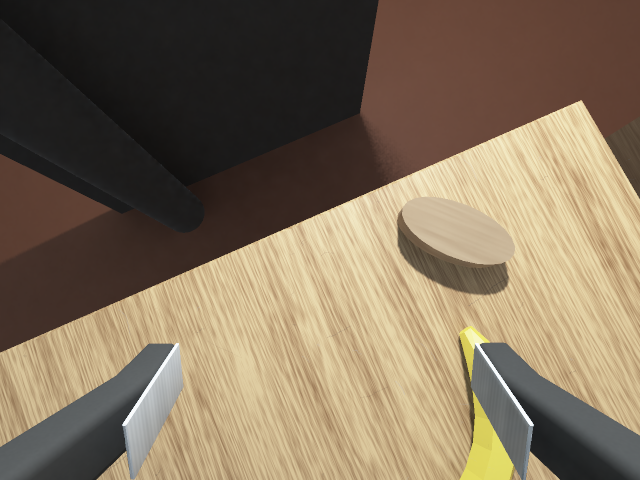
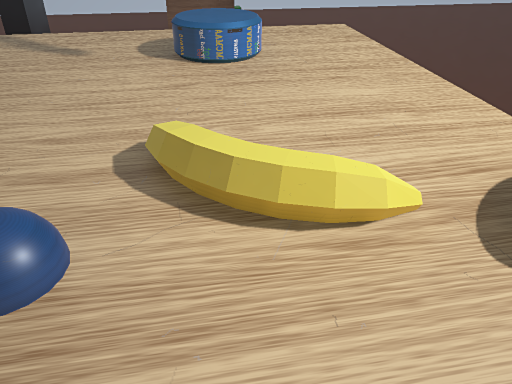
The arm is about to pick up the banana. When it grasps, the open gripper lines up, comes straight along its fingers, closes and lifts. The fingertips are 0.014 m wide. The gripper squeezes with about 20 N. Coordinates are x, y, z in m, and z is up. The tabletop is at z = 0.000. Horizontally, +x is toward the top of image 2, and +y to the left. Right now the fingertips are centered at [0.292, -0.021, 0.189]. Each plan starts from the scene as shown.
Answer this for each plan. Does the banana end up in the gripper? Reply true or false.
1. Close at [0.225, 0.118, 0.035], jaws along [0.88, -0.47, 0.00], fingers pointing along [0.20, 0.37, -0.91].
false
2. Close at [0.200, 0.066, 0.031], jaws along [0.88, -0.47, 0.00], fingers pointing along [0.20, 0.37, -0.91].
false
